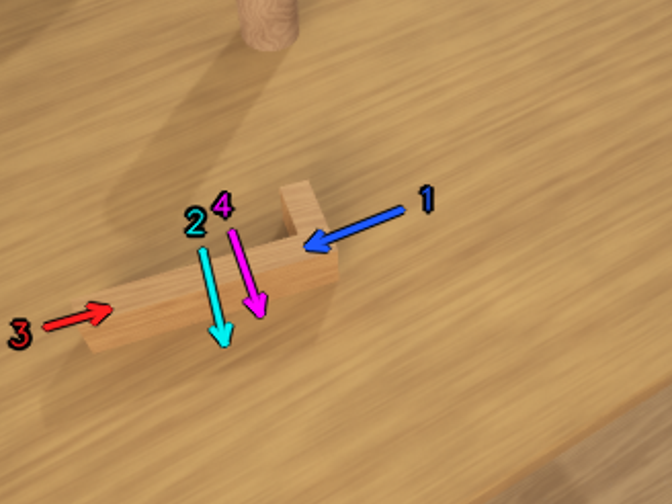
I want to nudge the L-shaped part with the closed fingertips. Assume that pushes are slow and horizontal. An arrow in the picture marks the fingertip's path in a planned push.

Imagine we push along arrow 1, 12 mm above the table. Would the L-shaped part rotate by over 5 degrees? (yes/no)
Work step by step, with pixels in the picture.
The push goes from [401, 209] to [308, 246].
In the picture, it goes mostly left.
The center of mass is at [231, 275].
The push's line passes through the center of mass.
Pushing left, through the center of mass, slides it with almost no turn.
Answer: no
